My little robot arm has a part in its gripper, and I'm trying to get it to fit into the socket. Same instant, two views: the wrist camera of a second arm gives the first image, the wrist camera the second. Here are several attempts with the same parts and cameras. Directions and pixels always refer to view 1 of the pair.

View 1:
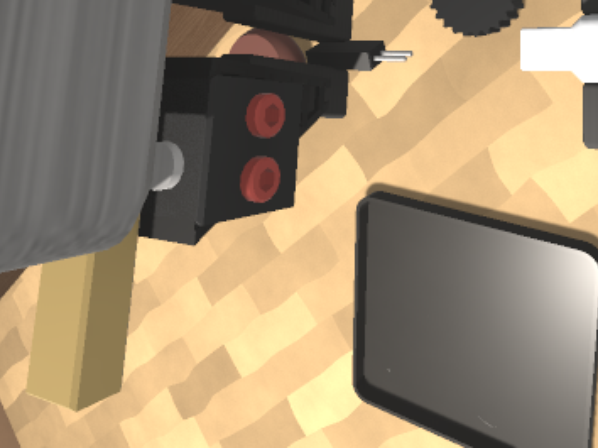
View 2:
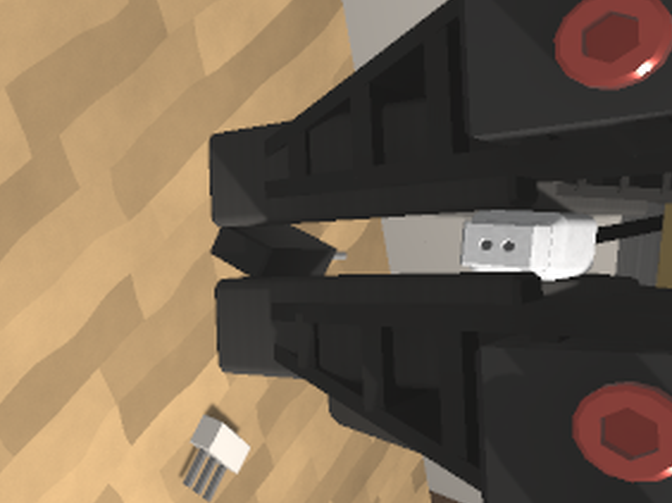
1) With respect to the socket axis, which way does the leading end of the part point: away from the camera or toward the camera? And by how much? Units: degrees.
0°
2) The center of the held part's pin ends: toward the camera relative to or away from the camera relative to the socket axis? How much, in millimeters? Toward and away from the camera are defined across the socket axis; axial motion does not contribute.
10 mm away
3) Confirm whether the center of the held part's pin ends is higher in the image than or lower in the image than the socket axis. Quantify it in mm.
1 mm lower
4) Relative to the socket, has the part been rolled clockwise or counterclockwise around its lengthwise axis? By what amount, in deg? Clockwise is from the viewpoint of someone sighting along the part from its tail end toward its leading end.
22° clockwise
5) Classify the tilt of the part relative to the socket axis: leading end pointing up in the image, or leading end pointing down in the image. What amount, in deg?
1° down

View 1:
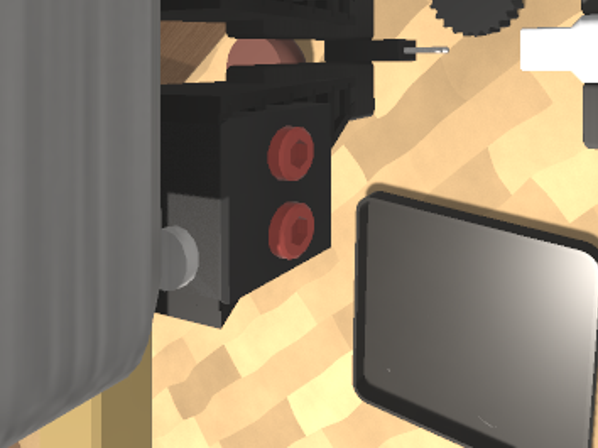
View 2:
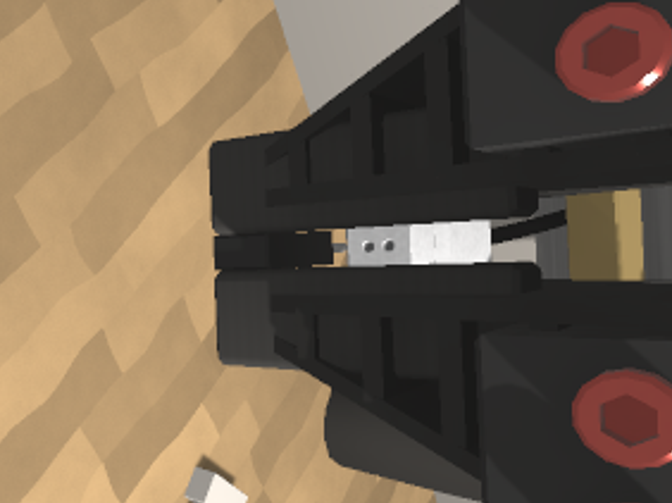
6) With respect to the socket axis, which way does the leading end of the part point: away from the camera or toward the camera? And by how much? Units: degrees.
0°
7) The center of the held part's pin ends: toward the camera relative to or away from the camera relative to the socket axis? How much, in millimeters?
0 mm
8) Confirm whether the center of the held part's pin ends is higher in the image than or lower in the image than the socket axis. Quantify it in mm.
0 mm
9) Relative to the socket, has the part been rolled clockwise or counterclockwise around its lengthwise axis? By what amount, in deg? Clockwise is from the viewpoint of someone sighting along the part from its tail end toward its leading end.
0°
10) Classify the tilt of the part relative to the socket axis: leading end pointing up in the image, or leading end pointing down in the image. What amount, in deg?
0°
